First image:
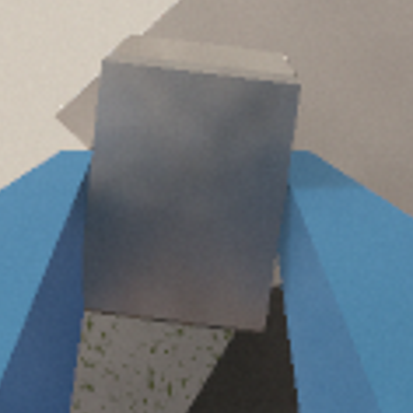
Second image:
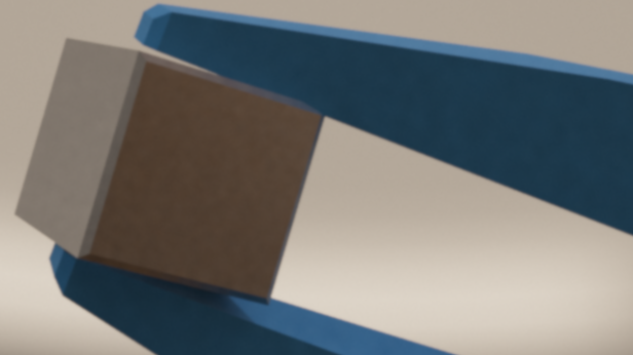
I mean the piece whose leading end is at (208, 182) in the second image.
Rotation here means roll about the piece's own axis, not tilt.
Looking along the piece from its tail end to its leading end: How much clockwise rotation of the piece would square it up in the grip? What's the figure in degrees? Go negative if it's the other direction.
-3

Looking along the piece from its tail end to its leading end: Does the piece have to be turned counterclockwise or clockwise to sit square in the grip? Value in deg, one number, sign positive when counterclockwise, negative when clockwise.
3

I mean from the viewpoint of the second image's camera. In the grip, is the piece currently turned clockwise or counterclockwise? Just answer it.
counterclockwise
